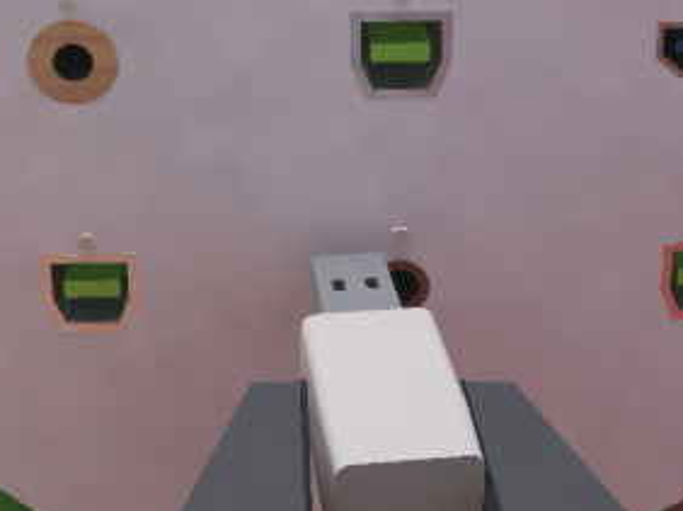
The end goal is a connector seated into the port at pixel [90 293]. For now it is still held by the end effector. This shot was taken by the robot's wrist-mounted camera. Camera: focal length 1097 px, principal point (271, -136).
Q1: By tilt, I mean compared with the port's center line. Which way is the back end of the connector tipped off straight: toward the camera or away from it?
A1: The back end is tipped toward the camera.
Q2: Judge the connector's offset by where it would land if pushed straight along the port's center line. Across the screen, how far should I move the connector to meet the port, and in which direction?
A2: 28.7 mm to the left
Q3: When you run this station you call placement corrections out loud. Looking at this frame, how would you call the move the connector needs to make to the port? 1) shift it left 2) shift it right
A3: 1
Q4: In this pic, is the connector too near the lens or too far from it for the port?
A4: Too near
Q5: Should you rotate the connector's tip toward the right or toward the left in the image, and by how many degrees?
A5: Toward the right, 6°
